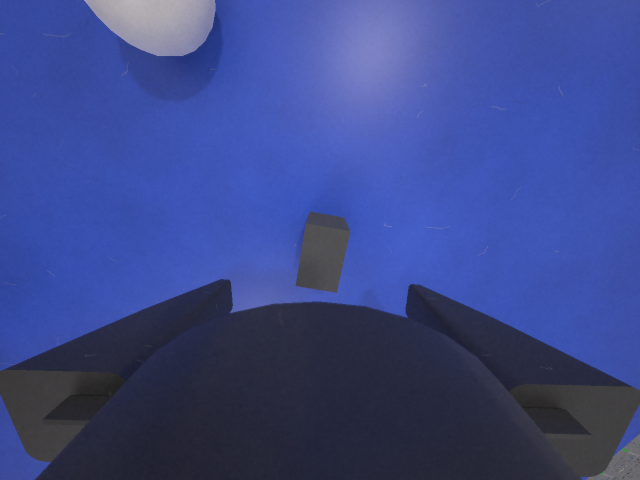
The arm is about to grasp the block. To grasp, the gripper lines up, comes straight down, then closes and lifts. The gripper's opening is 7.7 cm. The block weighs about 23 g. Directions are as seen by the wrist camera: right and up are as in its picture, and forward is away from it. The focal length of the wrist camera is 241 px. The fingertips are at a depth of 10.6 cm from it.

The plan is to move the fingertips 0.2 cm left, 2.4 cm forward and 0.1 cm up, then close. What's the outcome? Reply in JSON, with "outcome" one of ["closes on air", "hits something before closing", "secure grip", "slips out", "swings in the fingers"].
{"outcome": "secure grip"}

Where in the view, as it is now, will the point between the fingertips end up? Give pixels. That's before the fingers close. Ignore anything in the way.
(315, 284)
